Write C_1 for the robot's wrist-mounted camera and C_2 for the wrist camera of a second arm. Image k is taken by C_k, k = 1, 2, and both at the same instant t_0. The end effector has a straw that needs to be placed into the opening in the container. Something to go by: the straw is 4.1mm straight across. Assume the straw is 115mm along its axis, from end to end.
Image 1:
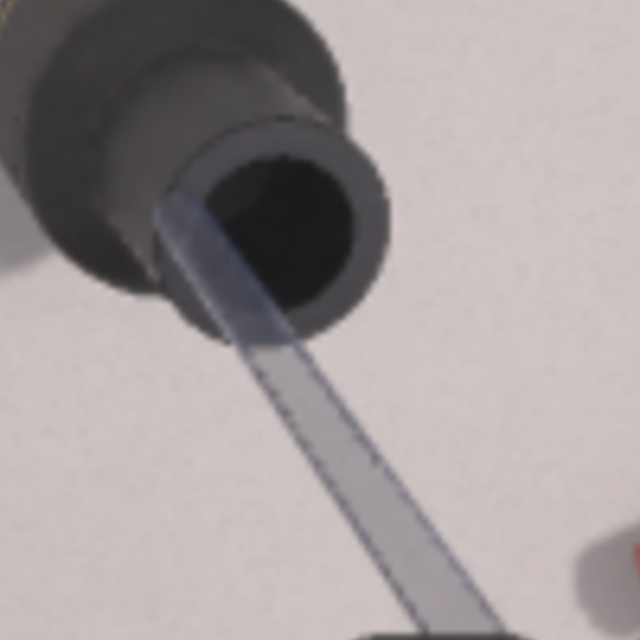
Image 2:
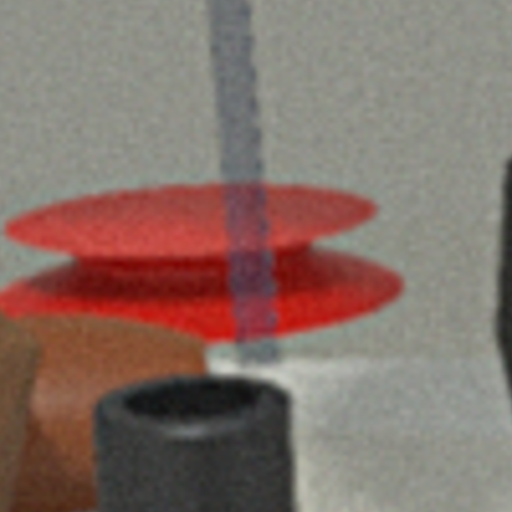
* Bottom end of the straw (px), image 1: x=179, y=216
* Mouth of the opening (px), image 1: x=273, y=236
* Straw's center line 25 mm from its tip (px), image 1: x=243, y=310
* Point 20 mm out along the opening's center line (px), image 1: x=332, y=299
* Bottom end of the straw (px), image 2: x=258, y=364
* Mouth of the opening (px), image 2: x=191, y=399
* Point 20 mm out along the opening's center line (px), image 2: x=180, y=198
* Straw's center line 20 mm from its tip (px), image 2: x=242, y=168
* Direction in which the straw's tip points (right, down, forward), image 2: [0.08, 0.98, 0.15]
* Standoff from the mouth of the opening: 2 mm
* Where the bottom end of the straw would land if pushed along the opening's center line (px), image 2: x=259, y=380
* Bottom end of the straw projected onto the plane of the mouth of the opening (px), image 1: x=175, y=211

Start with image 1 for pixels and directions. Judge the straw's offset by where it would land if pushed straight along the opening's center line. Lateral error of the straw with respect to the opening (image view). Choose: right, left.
Left

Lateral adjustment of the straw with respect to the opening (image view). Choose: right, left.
Right

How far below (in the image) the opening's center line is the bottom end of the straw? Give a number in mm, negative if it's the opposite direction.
-2

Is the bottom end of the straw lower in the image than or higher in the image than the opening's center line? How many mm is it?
2 mm higher

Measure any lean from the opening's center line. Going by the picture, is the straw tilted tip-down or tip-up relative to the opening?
tip-up

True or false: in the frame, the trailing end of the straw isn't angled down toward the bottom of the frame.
False
